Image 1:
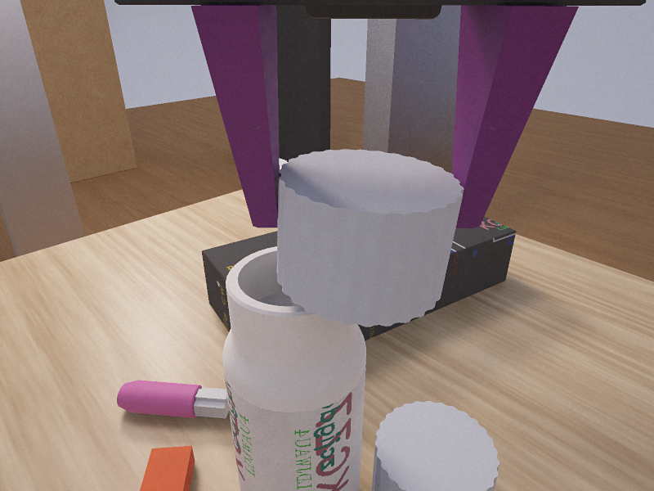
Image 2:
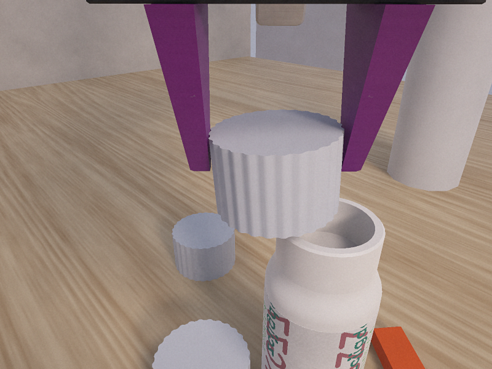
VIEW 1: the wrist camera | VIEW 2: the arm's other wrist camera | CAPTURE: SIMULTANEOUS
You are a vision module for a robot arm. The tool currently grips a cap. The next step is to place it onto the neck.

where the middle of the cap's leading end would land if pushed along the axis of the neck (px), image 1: (358, 287)
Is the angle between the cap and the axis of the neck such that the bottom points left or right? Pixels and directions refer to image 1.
left
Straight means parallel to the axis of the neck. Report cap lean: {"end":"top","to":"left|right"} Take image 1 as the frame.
{"end":"top","to":"right"}
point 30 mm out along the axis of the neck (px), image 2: (340, 143)
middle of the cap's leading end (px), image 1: (358, 275)
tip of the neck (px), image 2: (329, 221)
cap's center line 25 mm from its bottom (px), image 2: (275, 139)
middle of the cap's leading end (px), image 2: (276, 202)
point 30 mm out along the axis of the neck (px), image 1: (288, 176)
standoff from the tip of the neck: 0.40 cm
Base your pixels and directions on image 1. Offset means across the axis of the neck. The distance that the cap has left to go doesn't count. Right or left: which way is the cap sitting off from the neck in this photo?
right
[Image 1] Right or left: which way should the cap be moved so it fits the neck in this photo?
left
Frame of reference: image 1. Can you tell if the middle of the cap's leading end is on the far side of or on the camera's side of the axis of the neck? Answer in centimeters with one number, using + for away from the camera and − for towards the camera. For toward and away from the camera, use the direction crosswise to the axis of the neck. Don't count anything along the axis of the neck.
-0.68
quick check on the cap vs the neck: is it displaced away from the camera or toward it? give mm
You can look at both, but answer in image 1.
toward the camera, 6.8 mm
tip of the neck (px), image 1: (292, 274)
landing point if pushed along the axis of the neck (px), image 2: (276, 211)
